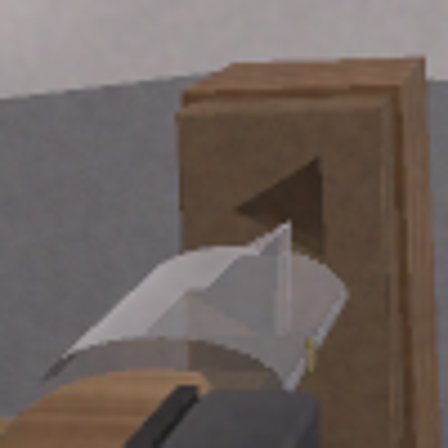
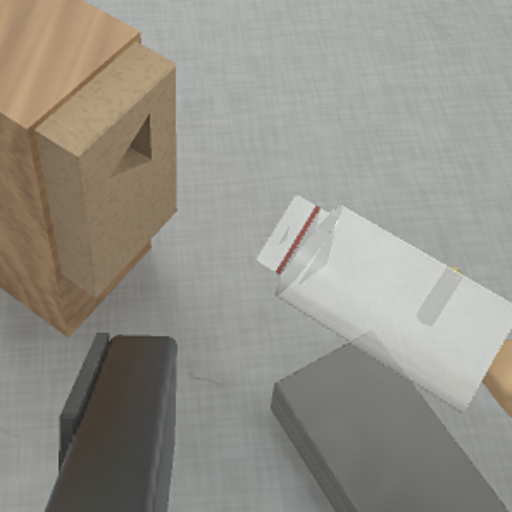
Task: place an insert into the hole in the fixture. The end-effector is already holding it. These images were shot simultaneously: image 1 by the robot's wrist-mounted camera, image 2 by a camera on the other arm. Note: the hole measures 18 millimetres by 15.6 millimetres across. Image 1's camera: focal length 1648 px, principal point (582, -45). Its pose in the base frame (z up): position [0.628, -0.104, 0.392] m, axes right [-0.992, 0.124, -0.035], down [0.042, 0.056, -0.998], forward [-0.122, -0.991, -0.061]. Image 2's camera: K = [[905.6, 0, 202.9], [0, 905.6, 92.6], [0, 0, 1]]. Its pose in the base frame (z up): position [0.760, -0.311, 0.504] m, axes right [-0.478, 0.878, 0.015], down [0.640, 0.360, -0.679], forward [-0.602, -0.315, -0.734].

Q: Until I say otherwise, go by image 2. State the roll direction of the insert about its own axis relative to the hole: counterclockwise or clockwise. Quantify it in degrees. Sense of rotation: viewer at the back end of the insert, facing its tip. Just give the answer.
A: 3° clockwise

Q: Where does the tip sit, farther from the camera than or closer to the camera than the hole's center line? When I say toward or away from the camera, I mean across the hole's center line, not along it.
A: farther

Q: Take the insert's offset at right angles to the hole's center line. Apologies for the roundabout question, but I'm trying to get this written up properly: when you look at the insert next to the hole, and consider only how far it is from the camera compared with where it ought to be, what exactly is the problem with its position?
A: It's too far from the camera
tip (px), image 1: (257, 277)
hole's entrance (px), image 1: (292, 208)
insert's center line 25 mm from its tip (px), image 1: (218, 325)
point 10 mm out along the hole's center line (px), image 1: (281, 221)
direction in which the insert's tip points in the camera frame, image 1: [0.01, -0.06, 1.00]
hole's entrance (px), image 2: (137, 150)
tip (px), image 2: (279, 231)
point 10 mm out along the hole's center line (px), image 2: (169, 170)
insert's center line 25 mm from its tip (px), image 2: (376, 289)
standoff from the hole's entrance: 40.0 mm
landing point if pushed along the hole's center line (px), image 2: (143, 149)
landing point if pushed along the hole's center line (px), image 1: (306, 217)
